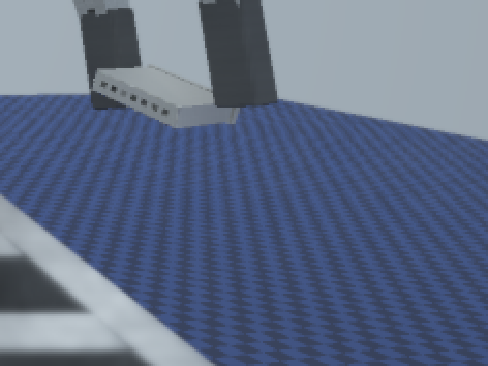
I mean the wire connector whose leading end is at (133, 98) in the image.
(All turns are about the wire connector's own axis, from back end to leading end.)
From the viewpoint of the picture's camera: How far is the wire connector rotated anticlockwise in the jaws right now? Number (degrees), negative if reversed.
-25
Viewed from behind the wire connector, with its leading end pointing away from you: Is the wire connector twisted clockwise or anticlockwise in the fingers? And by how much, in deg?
anticlockwise, 25°
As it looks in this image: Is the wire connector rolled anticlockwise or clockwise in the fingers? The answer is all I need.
clockwise
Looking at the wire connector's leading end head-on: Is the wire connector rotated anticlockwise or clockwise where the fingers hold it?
clockwise
